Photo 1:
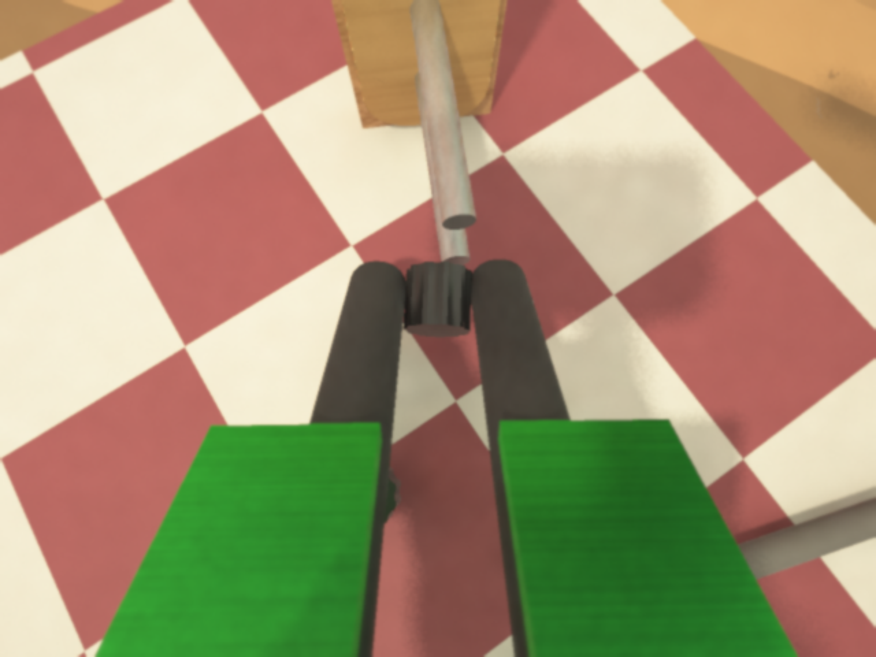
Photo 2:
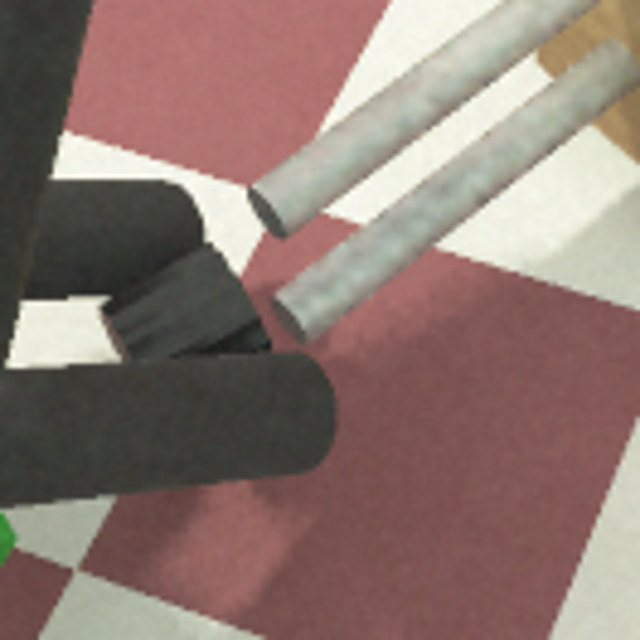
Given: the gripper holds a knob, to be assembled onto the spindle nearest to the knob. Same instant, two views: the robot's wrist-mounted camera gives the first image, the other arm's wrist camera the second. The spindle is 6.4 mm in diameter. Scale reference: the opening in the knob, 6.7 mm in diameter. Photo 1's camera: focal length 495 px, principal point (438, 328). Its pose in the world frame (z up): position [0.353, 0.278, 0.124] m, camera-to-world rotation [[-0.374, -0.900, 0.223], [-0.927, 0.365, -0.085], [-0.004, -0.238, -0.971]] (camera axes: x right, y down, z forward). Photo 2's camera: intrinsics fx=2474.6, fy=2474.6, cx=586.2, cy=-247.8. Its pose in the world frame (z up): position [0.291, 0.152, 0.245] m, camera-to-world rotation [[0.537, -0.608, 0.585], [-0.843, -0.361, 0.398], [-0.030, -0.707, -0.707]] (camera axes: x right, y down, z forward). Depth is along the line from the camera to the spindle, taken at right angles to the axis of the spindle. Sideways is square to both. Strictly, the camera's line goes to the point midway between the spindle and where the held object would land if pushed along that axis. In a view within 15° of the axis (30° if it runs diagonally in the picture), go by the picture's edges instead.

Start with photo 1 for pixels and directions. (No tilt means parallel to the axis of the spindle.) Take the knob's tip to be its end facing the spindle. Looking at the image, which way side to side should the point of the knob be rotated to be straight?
Left
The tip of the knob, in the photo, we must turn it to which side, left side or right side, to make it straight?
left
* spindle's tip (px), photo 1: (455, 261)
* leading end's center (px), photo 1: (439, 272)
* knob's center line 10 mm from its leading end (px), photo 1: (437, 316)
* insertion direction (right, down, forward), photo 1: [-0.14, -0.96, 0.24]
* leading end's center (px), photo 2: (242, 302)
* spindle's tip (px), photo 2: (288, 321)
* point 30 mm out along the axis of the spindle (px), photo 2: (52, 505)
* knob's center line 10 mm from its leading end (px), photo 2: (157, 351)
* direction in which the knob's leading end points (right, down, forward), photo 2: [0.83, -0.43, 0.35]
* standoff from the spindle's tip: 3 mm
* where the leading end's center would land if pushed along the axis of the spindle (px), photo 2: (262, 287)
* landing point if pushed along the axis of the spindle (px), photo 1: (437, 260)
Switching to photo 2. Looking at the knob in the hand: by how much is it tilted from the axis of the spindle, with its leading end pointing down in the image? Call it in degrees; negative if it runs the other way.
7
